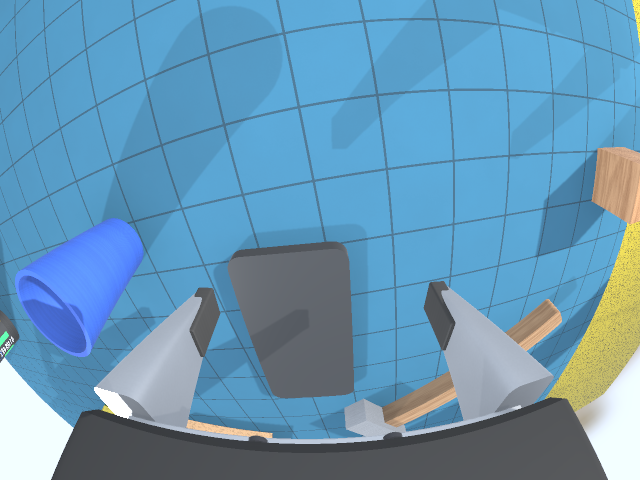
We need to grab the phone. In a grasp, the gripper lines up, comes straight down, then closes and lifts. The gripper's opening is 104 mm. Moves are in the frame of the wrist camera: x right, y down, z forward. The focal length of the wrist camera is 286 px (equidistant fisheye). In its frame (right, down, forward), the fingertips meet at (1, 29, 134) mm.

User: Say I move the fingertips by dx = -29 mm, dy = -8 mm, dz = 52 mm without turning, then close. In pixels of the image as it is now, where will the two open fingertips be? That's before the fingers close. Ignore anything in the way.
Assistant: (204, 273) and (356, 270)

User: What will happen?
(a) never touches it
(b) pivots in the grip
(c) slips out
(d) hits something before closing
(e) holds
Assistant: e

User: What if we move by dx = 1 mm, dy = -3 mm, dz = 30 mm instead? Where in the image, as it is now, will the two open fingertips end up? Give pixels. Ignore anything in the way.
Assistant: (236, 286) and (410, 281)

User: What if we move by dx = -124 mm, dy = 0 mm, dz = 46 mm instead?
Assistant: (100, 278) and (213, 281)

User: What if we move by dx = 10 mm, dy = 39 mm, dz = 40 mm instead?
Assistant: (256, 346) and (414, 340)

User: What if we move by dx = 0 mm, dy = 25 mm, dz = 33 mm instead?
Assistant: (237, 329) and (404, 324)
